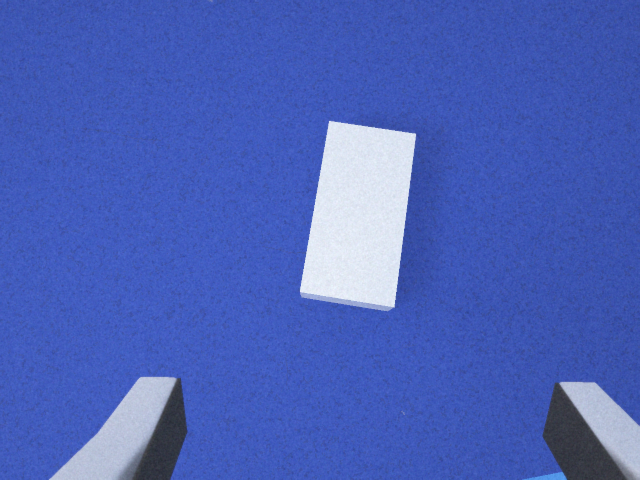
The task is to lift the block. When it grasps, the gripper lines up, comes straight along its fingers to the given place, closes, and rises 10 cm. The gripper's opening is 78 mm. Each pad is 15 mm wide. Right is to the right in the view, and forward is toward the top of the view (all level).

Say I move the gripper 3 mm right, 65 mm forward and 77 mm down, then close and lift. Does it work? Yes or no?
Yes

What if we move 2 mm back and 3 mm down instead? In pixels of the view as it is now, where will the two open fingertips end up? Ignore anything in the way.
[187, 412] and [542, 417]

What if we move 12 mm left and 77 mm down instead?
[209, 382] and [418, 384]

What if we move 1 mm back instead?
[184, 411] and [548, 415]
